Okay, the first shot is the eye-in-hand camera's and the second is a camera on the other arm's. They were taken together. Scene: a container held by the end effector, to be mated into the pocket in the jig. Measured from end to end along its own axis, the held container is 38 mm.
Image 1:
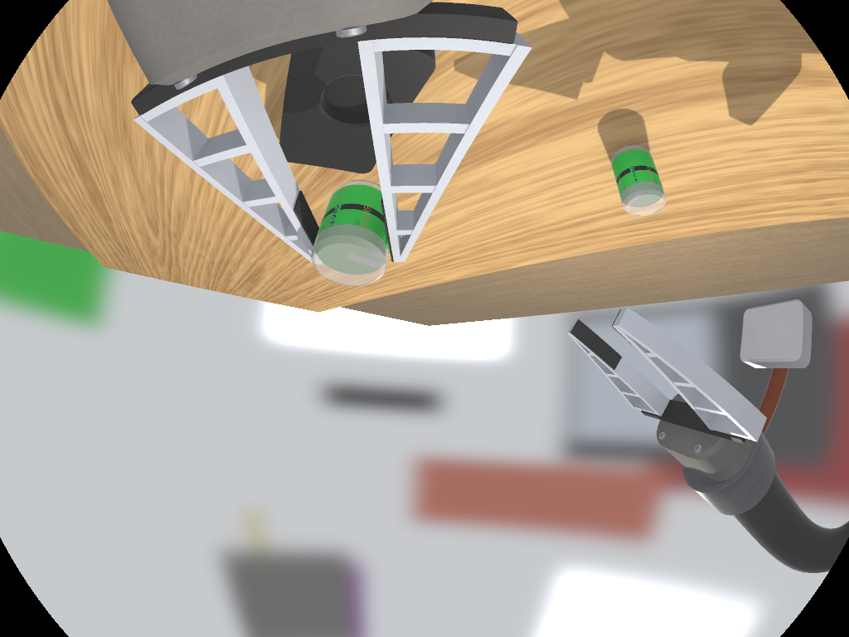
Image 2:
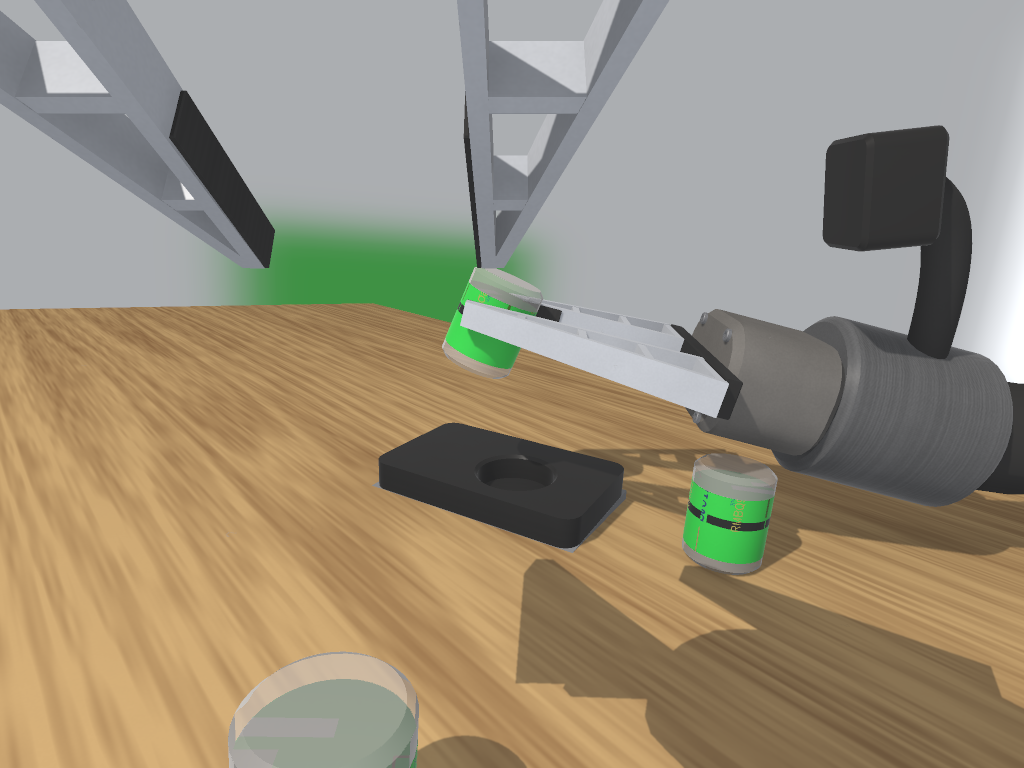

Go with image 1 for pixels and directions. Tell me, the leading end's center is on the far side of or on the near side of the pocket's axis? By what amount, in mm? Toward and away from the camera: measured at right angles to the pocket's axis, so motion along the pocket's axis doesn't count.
far side, 16.7 mm
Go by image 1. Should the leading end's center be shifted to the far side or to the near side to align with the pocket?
near side
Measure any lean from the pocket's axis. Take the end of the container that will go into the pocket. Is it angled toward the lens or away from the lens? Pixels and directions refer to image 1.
Away from the lens
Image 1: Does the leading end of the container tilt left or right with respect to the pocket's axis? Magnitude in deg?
right, 7°
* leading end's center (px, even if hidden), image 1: [362, 203]
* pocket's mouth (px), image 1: [354, 103]
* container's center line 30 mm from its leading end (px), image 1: [351, 251]
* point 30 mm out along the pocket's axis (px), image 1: [346, 146]
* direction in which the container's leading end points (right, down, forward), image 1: [0.02, -0.87, 0.49]
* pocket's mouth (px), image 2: [515, 471]
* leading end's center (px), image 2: [474, 364]
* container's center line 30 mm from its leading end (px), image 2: [503, 296]
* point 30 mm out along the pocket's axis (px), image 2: [518, 407]
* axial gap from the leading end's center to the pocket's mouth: 49.5 mm
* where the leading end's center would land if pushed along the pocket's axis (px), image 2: [471, 474]
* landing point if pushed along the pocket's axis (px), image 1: [371, 127]
